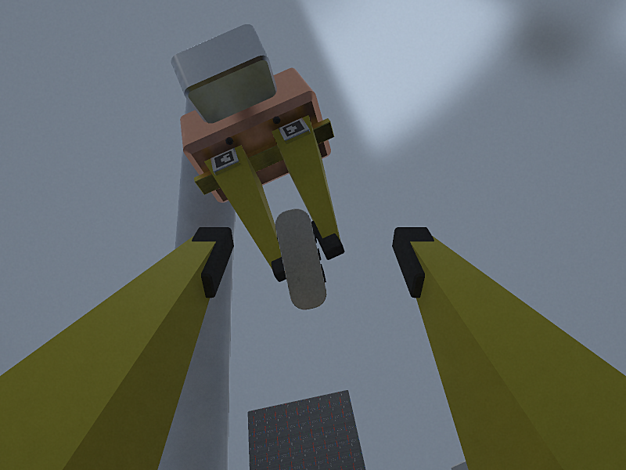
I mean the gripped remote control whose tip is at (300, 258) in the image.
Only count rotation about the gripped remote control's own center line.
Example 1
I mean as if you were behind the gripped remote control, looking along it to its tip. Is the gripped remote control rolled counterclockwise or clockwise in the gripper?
counterclockwise
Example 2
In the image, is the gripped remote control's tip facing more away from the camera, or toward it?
toward
